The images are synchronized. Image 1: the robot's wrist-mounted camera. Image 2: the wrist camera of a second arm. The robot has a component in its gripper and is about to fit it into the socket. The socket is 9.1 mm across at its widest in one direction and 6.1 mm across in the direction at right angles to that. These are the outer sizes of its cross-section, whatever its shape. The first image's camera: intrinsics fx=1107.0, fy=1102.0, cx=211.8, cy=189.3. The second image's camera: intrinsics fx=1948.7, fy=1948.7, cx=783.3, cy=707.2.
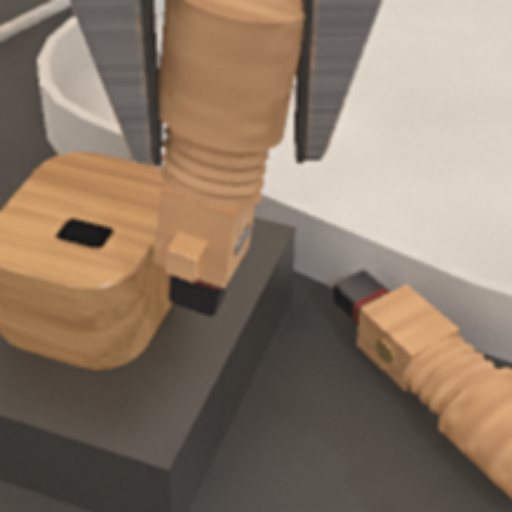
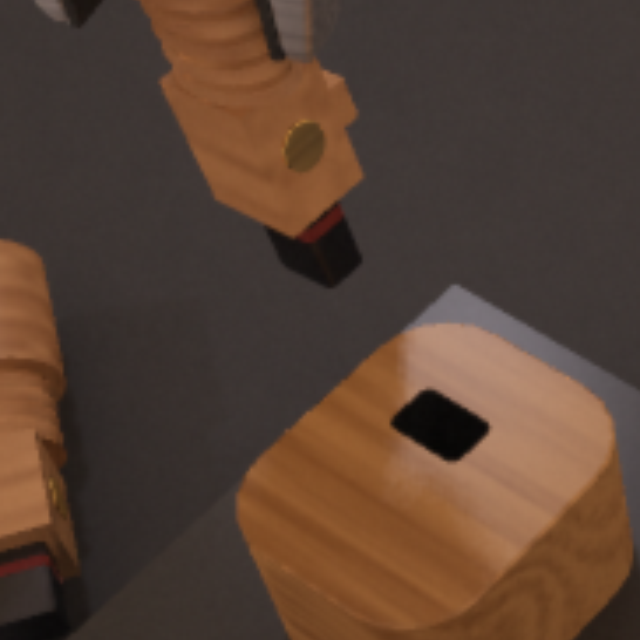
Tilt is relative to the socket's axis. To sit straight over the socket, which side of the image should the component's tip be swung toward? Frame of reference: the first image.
Right

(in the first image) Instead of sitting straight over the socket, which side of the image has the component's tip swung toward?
Left

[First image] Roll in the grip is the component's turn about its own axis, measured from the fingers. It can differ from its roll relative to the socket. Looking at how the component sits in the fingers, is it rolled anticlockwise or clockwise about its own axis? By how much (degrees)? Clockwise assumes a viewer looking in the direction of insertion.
22° clockwise

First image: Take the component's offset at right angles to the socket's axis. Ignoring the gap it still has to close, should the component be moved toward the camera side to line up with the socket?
No

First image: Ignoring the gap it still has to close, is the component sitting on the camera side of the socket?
Yes

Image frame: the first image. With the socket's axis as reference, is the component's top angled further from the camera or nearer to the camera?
Nearer

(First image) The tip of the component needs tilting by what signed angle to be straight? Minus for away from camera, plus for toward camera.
+3°
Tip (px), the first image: [195, 299]
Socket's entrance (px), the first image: [84, 233]
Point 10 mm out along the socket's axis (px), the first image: [79, 187]
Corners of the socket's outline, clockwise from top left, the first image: [69, 216], [116, 228], [100, 251], [52, 238]
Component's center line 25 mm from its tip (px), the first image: [211, 179]
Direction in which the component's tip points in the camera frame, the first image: [-0.10, 0.75, 0.65]
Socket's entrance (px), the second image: [440, 425]
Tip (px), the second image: [322, 262]
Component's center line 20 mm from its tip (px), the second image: [253, 106]
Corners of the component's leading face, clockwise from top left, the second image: [280, 264], [313, 235], [364, 261], [331, 290]
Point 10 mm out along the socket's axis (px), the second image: [421, 357]
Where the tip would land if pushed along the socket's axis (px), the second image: [324, 267]
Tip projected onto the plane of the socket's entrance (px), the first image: [195, 302]

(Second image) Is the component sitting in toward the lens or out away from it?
out

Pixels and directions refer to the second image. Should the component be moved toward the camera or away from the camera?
toward the camera
